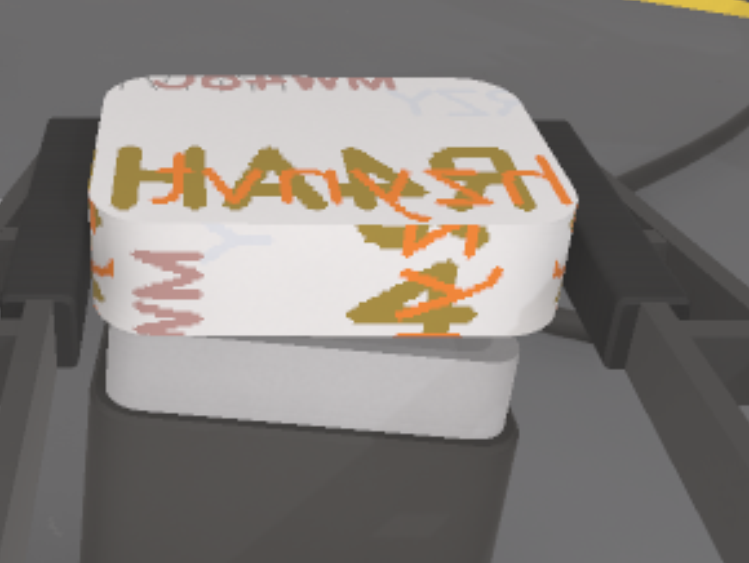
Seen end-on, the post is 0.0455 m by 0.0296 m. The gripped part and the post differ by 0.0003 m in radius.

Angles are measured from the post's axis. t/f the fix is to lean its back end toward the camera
false
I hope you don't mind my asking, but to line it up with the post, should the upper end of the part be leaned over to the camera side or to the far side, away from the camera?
Far side
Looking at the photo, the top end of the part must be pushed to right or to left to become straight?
right
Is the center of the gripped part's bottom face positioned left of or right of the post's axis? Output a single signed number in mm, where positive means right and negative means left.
0
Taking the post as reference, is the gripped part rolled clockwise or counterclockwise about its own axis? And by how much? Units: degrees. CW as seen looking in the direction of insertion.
Counterclockwise, 2°
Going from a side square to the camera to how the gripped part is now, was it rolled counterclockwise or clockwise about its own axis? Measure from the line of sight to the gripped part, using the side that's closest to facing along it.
Counterclockwise
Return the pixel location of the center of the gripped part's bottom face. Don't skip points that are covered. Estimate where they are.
(315, 245)
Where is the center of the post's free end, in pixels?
(309, 282)
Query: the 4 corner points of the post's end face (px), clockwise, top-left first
(131, 214), (471, 244), (529, 366), (105, 328)
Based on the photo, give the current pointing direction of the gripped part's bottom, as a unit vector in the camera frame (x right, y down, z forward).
[-0.02, 0.89, 0.45]
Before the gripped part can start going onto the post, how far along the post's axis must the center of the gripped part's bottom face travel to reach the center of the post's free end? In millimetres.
5 mm
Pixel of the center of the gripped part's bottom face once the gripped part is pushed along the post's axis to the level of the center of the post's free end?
(310, 282)
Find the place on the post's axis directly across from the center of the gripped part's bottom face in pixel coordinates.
(314, 245)
